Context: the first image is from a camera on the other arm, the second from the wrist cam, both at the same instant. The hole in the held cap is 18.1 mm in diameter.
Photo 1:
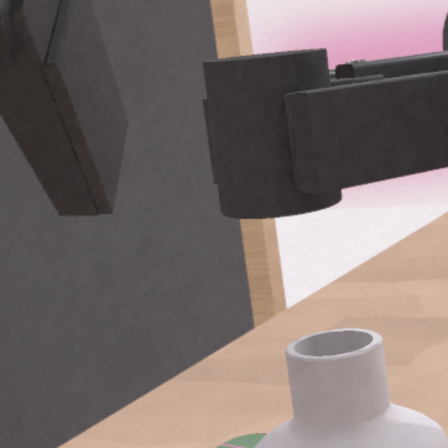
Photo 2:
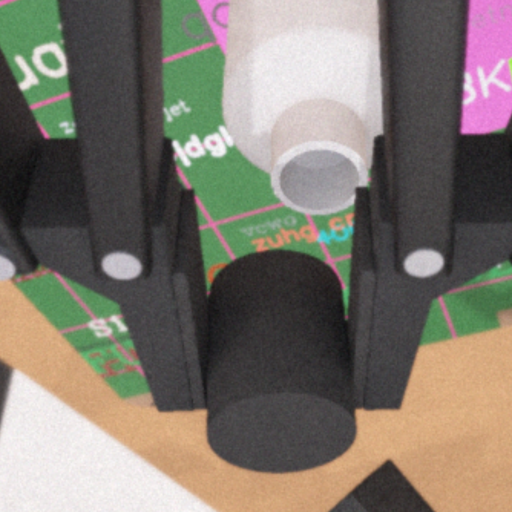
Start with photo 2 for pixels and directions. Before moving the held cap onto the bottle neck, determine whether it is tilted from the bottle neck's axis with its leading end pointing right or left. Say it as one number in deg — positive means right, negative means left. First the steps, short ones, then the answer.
Leading end at (275, 294)
20 mm back along its center line: (280, 395)
If it were straight, that would be at (275, 395)
The difference has a component of 5.2 px right
At about 6.7 px/mm, that's 5.2 / 6.7 = 0.8 mm
Its rear end leans asin(0.8 / 20) = 2° that way, so its leading end points left
Final answer: -2

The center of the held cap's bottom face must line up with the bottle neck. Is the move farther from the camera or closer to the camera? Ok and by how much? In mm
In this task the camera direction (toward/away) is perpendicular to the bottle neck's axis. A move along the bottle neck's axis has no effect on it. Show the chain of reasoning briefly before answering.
Photo 2: leading end at (275, 294), bottle neck at (319, 180)
Photo 1: leading end at (281, 205), bottle neck at (333, 342)
Let g be the gap along the axis, d the offset away from photo 2's camera, and s the offset to the right in photo 2
s ≈ -7.6 mm
In photo 2 it looks 17.9 mm out along the axis: 0.67 g + 0.75 d + 0.03 s = 17.9
In photo 1 it looks 25.1 mm out along the axis: 0.96 g - 0.15 d - 0.24 s = 25.1
Solving: g = 24.6 mm, d = 2.2 mm
Final answer: closer, 2.2 mm
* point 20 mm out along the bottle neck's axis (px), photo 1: (319, 232)
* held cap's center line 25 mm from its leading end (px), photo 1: (266, 66)
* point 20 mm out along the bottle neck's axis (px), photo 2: (322, 263)
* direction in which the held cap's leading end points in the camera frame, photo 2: [-0.04, -0.79, 0.61]
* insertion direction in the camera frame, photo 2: [0.00, -0.79, 0.61]
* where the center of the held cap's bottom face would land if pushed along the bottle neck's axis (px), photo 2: (276, 191)
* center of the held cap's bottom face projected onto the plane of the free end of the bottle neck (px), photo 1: (299, 339)
